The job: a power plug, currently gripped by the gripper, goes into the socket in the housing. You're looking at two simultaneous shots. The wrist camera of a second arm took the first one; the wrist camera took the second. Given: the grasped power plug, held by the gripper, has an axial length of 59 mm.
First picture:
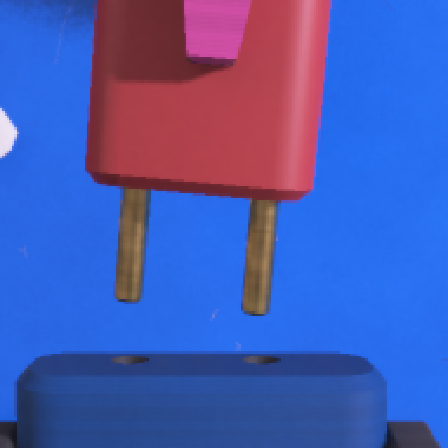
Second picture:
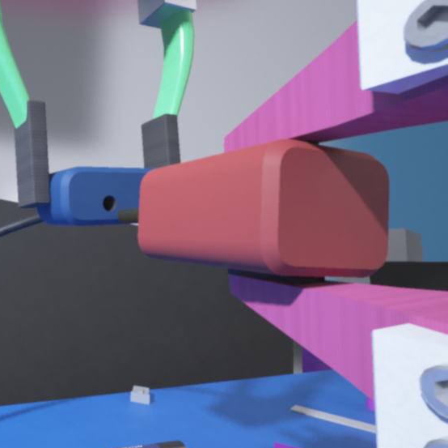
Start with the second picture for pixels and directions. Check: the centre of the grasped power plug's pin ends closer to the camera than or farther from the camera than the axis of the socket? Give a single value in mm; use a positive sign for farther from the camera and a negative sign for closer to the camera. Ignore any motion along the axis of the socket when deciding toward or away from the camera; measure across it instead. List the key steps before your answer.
The second picture: tip at (147, 217), socket at (132, 203)
The first picture: tip at (190, 307), socket at (195, 359)
Let g be the gap along the axis, d the offset away from the second picture's camera, and s the offset downward in the second picture
s ≈ 5.2 mm
In the second picture it looks 4.5 mm out along the axis: 0.6 g + 0.8 d - 0.03 s = 4.5
In the first picture it looks 7.8 mm out along the axis: 0.98 g + 0.21 s = 7.8
Solving: g = 6.8 mm, d = 0.7 mm
Answer: 0.7

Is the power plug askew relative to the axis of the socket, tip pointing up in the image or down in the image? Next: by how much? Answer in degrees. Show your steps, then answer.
Tip at (147, 217)
50 mm back along its center line: (290, 212)
If it were straight, that would be at (304, 217)
The difference has a component of 5.6 px up in the image
At about 4.81 px/mm, that's 5.6 / 4.81 = 1.2 mm
Its back end leans asin(1.2 / 50) = 1° that way, so its tip points down in the image
Answer: 1° down

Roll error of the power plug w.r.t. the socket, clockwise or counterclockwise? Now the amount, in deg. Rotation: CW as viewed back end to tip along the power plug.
6° clockwise

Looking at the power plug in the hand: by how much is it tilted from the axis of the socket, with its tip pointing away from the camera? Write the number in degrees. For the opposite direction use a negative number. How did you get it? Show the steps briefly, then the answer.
If it were straight, the power plug would be seen about 39° from end-on
It's seen about 34° from end-on
Its back end leans 39 - 34 = 5° closer to the camera, so its tip points farther from the camera
Answer: 5

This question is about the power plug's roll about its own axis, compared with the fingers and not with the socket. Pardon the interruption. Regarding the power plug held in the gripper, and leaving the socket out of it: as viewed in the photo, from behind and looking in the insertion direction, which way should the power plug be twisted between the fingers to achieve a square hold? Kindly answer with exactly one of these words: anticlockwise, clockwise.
anticlockwise

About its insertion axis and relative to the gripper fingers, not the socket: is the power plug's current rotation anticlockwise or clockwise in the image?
clockwise
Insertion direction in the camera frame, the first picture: [0.00, 0.99, 0.12]
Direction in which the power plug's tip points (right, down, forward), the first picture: [-0.08, 0.99, 0.15]
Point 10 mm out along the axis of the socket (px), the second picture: (151, 201)
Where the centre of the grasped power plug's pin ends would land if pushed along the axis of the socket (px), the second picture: (134, 217)
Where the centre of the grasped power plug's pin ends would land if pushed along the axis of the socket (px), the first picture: (190, 352)
